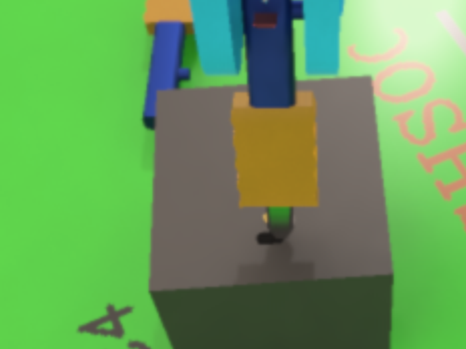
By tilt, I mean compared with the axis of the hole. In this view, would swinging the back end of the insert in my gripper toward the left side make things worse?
No

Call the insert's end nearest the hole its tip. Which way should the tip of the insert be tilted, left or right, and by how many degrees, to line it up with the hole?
Right, 4.0 degrees

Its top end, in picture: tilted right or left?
right

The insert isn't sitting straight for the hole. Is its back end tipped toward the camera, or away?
Away

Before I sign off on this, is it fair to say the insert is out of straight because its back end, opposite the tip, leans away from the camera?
Yes

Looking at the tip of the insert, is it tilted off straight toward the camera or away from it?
Toward

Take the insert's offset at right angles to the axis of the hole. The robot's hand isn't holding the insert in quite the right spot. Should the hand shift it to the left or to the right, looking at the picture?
It should shift it to the left.

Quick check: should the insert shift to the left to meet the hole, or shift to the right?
It should shift to the left.

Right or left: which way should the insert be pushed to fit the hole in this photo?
It should be pushed to the left.
